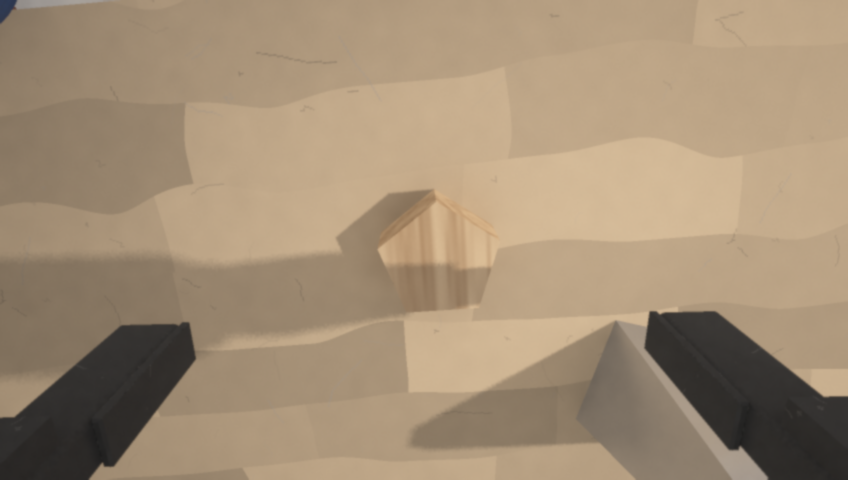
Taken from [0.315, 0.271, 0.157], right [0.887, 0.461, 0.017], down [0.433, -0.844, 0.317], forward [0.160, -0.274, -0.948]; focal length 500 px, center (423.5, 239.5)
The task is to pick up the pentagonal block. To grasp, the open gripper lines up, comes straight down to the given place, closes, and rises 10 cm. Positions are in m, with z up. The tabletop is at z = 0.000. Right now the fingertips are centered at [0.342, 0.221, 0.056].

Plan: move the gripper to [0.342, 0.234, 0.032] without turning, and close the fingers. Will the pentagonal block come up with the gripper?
No

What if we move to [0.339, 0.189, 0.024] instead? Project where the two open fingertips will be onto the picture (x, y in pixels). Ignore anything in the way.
[190, 366] and [530, 358]

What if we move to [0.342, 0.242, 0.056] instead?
[226, 264] and [701, 253]

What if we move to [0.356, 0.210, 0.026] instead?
[268, 339] and [618, 331]

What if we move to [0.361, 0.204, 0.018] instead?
[282, 345] and [609, 338]

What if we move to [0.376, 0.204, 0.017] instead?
[328, 364] and [648, 357]

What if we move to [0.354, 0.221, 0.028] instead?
[273, 307] and [636, 299]
